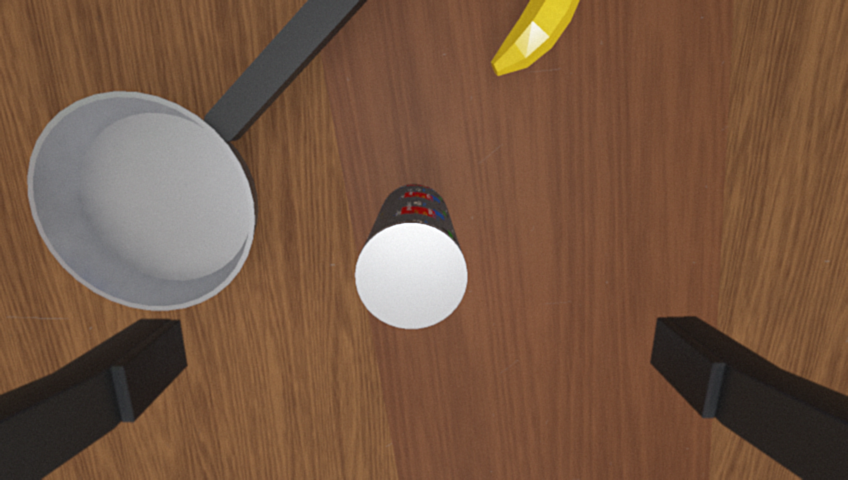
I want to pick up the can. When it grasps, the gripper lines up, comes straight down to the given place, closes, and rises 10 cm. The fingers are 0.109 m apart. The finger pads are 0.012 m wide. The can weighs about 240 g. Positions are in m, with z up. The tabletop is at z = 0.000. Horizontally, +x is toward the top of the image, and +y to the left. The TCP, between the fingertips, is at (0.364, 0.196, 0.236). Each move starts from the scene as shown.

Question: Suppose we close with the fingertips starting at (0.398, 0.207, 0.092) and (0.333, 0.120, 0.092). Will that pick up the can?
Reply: No

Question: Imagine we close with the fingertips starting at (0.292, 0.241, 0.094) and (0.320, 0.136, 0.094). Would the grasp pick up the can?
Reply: No

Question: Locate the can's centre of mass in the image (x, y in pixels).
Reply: (413, 240)
